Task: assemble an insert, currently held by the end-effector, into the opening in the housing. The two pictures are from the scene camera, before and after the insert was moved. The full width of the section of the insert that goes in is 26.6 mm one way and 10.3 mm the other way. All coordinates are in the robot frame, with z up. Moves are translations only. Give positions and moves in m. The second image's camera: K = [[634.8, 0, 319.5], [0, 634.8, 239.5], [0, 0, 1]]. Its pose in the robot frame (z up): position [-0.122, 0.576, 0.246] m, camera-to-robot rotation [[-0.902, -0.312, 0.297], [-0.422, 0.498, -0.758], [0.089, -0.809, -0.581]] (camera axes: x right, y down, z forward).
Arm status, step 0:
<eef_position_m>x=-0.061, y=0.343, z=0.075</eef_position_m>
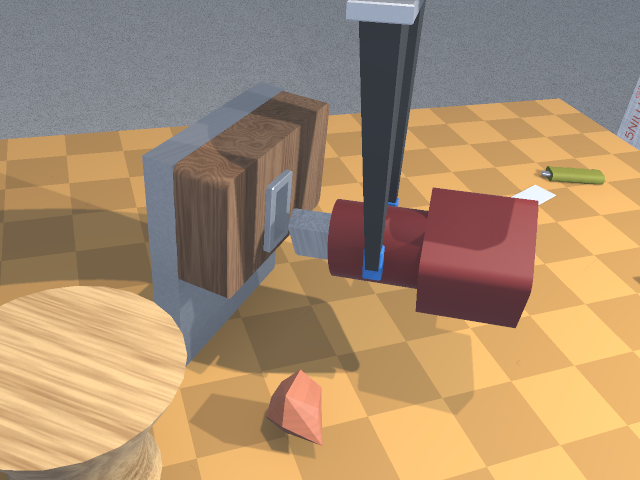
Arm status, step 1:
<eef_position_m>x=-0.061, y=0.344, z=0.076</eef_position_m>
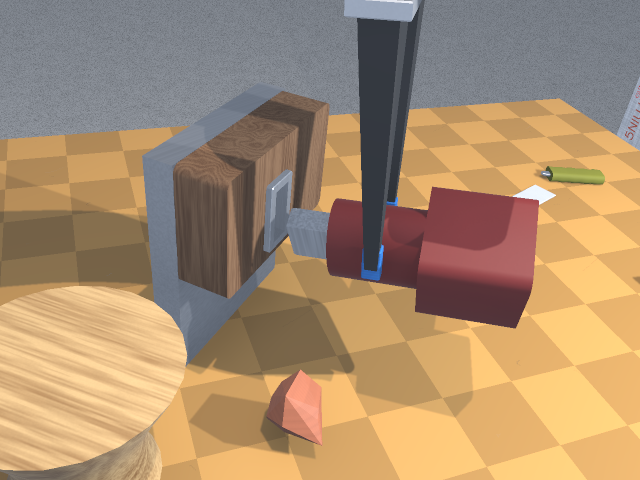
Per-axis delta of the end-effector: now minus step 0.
x=0.000, y=0.001, z=0.001
